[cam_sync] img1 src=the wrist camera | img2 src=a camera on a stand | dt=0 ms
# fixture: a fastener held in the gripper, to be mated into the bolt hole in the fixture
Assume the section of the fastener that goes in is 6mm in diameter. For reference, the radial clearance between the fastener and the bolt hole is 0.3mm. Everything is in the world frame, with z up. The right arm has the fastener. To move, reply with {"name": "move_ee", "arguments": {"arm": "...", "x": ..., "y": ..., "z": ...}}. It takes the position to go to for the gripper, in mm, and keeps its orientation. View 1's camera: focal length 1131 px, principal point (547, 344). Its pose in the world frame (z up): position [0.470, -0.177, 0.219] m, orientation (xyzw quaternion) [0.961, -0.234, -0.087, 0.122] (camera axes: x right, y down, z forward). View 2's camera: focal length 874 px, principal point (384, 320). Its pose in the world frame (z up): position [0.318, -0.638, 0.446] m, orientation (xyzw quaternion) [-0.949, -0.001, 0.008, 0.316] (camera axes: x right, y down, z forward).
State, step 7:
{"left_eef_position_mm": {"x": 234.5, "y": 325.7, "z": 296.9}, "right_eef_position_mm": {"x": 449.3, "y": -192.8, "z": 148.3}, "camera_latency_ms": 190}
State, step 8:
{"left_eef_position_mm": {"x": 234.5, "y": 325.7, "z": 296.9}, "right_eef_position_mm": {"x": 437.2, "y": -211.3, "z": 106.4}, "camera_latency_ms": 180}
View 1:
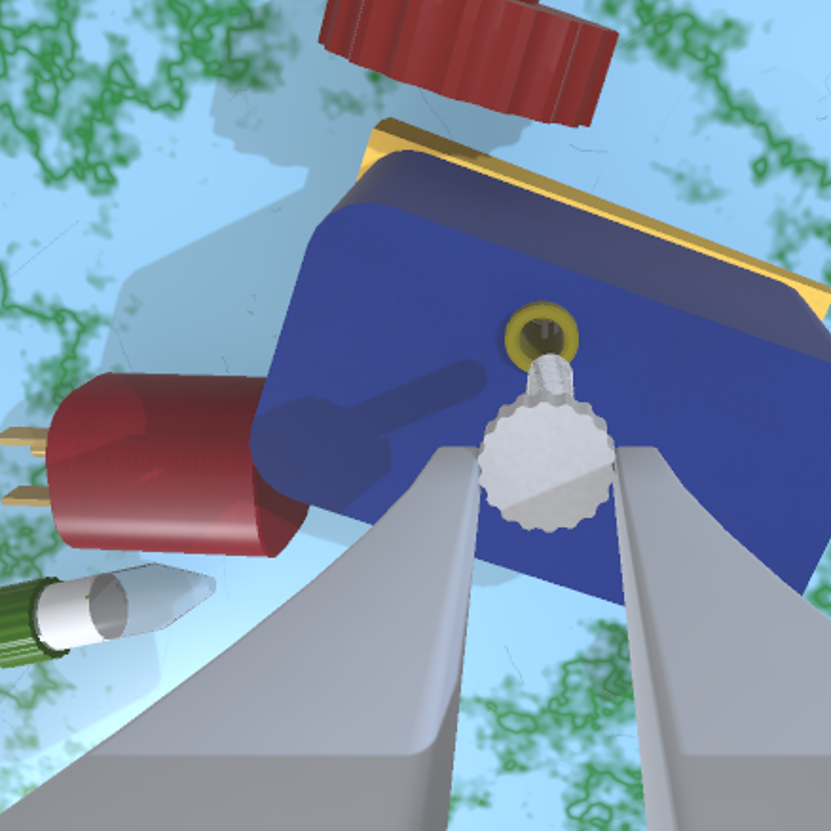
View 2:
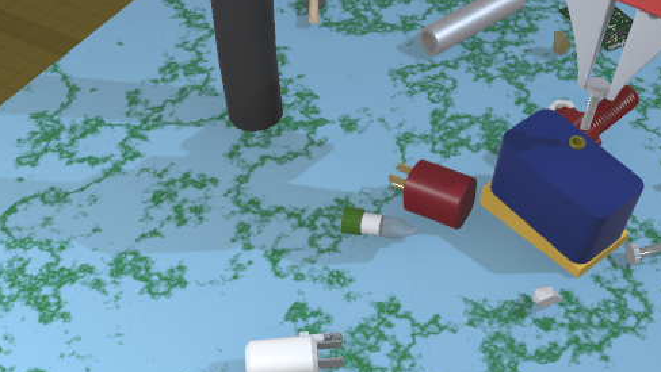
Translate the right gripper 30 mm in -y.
{"name": "move_ee", "arguments": {"arm": "right", "x": 437.2, "y": -241.3, "z": 106.4}}
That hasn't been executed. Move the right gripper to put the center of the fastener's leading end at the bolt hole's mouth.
{"name": "move_ee", "arguments": {"arm": "right", "x": 435.2, "y": -209.4, "z": 93.2}}
